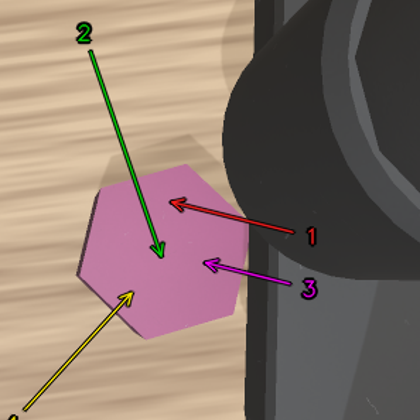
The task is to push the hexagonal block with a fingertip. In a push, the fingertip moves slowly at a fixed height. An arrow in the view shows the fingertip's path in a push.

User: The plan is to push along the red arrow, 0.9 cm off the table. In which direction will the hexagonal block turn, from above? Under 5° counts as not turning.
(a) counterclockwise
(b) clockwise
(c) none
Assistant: a
